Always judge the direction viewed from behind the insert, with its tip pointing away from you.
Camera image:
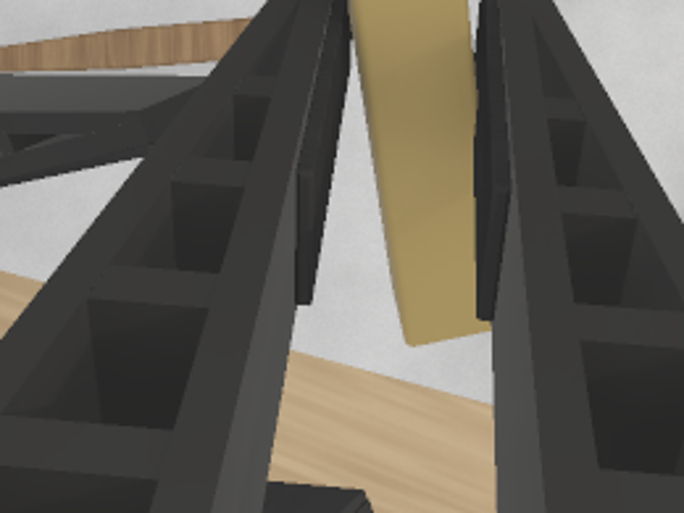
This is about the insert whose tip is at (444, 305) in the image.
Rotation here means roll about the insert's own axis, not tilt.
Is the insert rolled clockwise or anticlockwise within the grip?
Anticlockwise
